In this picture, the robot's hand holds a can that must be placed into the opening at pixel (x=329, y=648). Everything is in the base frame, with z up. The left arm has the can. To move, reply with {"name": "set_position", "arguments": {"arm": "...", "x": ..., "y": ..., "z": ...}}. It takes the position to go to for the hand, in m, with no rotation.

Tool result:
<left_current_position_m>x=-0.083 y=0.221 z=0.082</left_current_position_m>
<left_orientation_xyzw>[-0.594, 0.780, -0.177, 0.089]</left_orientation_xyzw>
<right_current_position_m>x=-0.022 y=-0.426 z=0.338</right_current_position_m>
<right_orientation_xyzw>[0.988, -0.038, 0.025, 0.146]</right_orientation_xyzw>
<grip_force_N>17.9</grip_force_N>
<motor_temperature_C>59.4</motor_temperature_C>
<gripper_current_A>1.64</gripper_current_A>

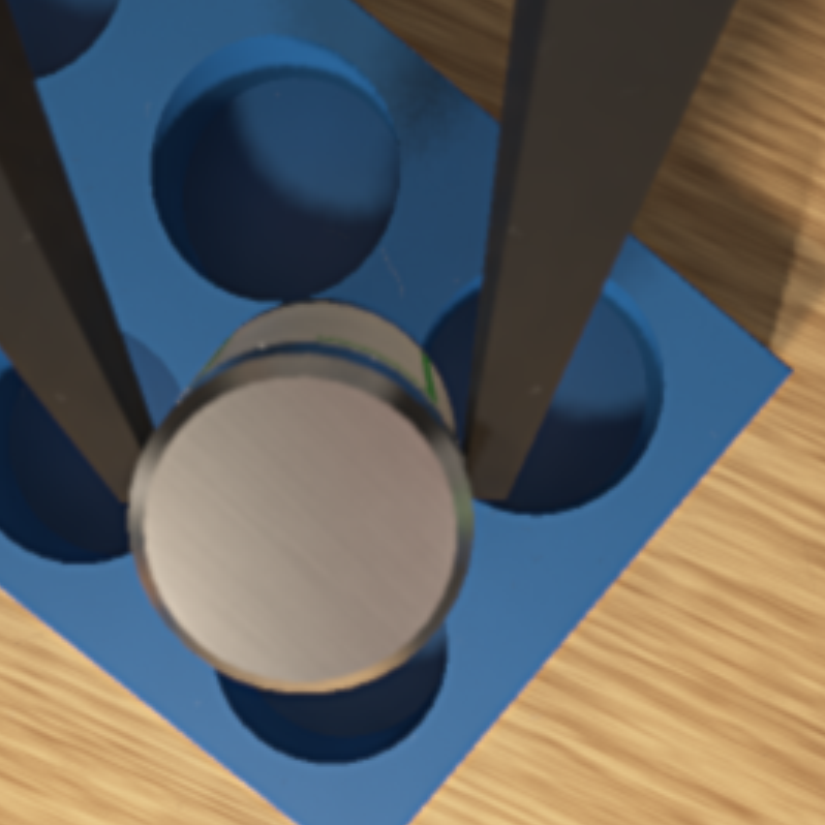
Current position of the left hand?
x=-0.083 y=0.221 z=0.082
